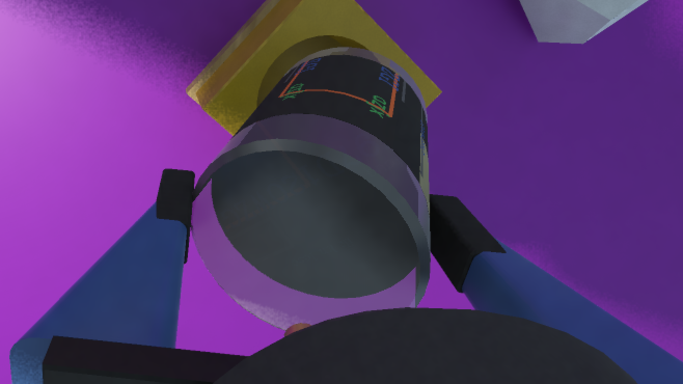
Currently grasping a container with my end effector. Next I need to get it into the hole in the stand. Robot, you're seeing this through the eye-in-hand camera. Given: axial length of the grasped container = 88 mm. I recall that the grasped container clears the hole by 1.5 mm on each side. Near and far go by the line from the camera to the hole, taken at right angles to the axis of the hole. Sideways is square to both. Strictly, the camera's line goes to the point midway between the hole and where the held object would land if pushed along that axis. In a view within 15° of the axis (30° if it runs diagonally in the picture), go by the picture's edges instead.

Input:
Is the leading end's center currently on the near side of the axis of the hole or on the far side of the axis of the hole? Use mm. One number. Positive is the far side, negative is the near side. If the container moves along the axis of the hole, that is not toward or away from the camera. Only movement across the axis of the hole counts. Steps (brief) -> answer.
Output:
Leading end at [344, 116], hole at [323, 103]
Gap along the axis ≈ 24.3 mm
Pushed straight in, it lands at [323, 104]
Its miss has a component of 0.2 px to the far side
Scale that way ≈ 2.03 px/mm
Offset = 0.2 / 2.03 = 0.1 mm
=> 0.1
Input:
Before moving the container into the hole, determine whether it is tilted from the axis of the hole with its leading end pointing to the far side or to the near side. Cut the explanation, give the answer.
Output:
Far side
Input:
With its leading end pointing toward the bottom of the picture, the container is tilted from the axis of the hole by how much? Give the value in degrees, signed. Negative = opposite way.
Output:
-23
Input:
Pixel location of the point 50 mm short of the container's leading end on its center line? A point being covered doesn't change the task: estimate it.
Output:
[322, 176]
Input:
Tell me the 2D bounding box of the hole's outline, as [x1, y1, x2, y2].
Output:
[257, 35, 389, 167]
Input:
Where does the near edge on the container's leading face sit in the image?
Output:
[291, 74]
